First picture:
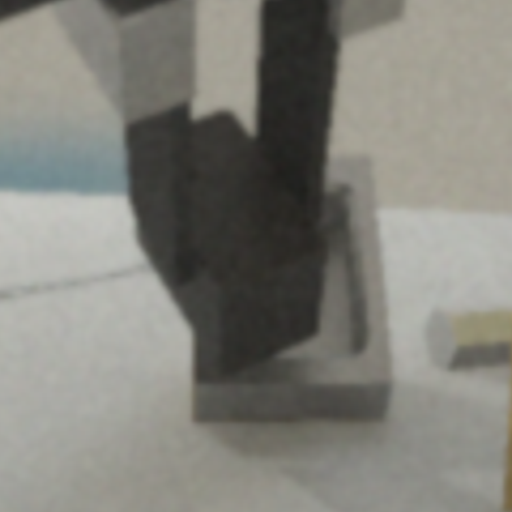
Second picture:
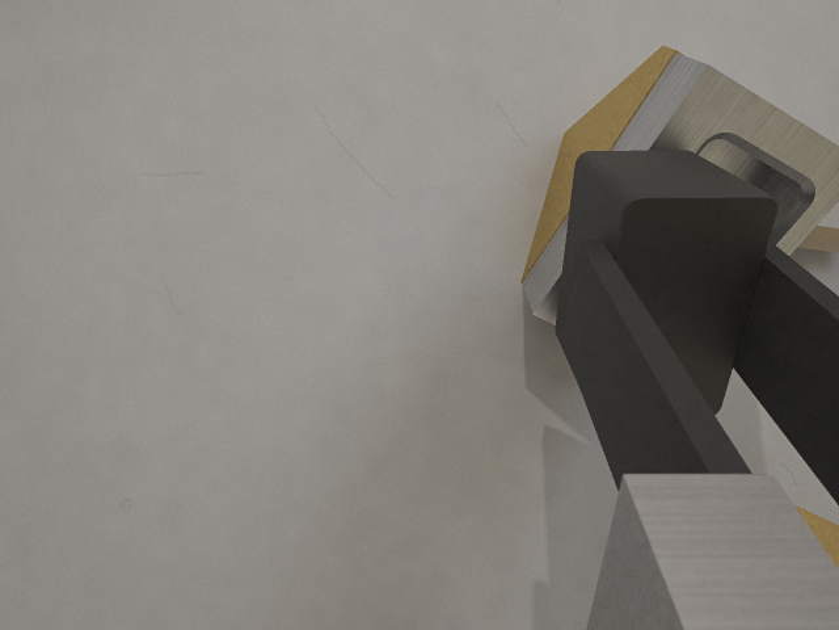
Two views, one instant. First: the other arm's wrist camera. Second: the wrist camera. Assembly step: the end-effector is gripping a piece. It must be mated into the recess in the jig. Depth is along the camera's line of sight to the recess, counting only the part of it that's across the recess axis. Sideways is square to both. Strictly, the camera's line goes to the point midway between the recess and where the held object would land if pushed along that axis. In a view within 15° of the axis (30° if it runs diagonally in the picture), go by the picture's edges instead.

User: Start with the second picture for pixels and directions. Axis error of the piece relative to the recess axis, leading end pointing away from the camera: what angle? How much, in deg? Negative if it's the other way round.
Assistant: 1.1
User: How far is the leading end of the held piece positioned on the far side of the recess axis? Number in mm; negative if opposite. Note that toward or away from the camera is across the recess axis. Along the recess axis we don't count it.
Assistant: -14.8
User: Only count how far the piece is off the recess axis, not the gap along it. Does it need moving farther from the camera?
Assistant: Yes.
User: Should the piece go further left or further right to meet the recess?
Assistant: right
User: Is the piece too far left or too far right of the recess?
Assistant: left
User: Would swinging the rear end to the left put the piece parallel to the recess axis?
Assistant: yes
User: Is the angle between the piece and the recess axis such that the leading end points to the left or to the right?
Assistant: left
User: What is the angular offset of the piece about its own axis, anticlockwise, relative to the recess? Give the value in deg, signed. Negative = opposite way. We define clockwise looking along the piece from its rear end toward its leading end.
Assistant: 27.0
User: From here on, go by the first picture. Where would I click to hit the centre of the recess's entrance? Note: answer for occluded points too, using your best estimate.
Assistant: [298, 266]
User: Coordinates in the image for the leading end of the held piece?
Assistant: [225, 283]
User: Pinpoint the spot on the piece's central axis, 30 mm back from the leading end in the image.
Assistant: [226, 205]
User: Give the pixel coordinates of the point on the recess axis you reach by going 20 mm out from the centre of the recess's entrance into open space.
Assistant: [303, 218]
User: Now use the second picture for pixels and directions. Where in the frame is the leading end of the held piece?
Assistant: [620, 251]
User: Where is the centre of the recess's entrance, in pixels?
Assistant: [695, 252]
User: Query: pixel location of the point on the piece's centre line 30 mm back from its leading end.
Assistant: [668, 309]
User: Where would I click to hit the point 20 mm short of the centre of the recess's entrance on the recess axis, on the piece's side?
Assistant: [731, 290]
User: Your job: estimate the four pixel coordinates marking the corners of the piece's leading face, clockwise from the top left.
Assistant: [577, 152], [697, 151], [657, 336], [555, 337]
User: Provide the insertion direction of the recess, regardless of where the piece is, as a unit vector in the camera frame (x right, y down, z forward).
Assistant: [0.00, -0.51, 0.86]
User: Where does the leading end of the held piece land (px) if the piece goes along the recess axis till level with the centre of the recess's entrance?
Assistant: [616, 245]
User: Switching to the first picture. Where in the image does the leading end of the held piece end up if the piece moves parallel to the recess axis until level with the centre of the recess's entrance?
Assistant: [225, 291]
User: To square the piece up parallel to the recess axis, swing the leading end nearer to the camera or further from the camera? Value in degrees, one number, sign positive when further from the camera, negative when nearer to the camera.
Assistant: 2.8
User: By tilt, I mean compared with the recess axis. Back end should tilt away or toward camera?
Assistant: toward
